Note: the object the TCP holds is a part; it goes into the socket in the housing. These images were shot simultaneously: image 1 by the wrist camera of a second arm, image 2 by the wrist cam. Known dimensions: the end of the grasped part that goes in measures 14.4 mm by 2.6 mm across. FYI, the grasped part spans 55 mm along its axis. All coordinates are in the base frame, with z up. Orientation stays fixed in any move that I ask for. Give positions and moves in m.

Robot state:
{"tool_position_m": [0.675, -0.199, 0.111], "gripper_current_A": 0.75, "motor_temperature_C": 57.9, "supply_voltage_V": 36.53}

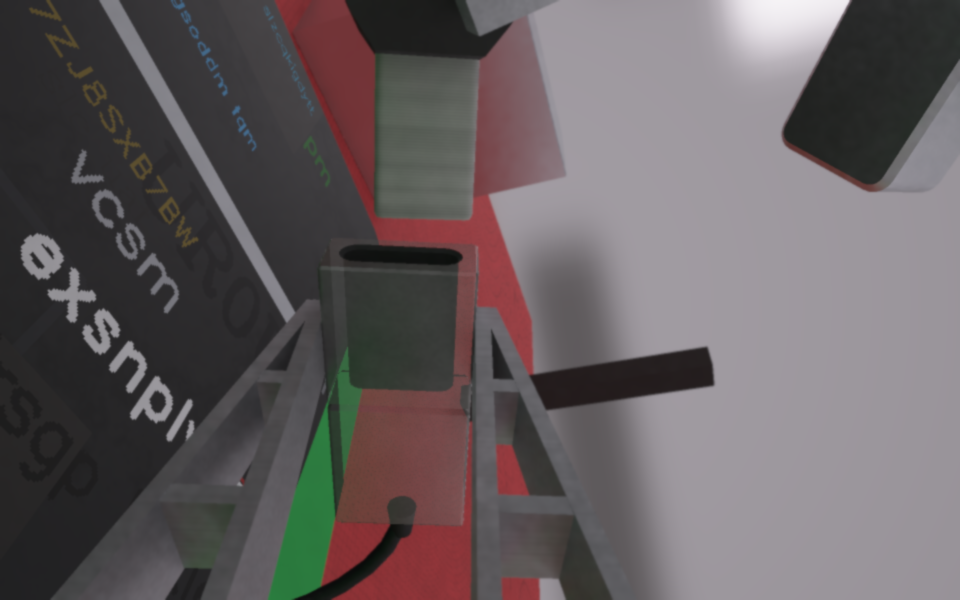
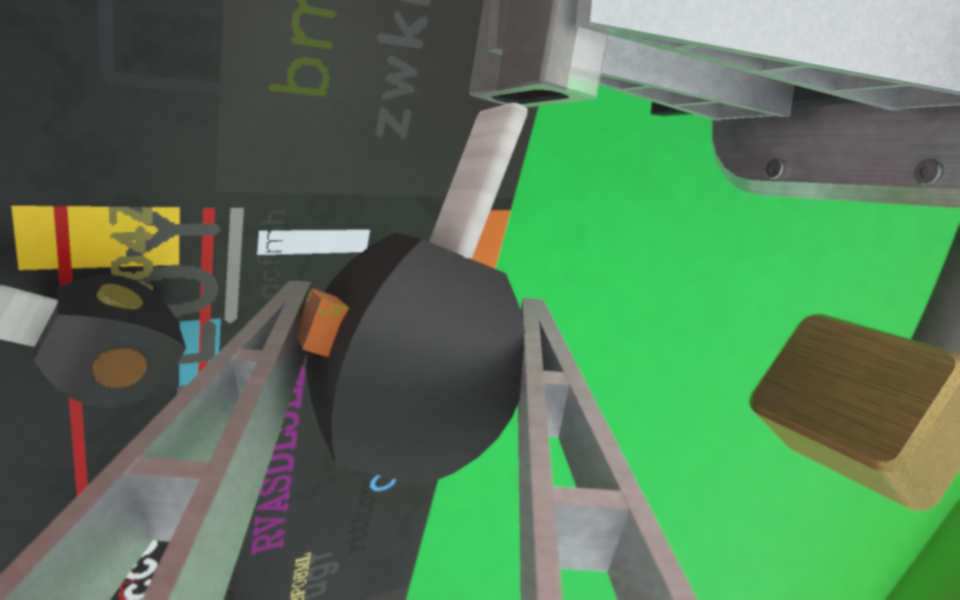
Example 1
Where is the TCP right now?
[0.675, -0.199, 0.111]
